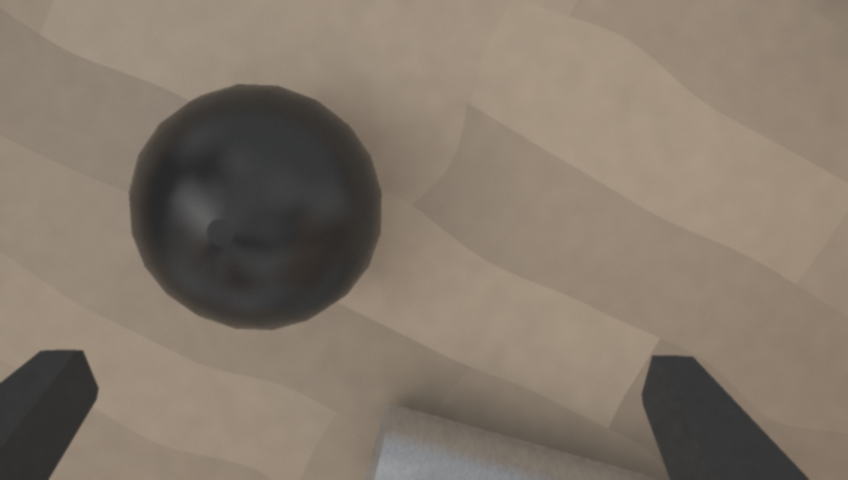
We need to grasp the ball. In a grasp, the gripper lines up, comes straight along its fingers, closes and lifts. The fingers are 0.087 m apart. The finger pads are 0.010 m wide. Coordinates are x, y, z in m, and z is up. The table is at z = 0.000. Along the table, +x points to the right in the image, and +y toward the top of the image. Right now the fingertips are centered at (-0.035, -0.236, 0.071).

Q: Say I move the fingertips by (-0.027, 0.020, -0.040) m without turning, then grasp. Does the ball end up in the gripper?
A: Yes
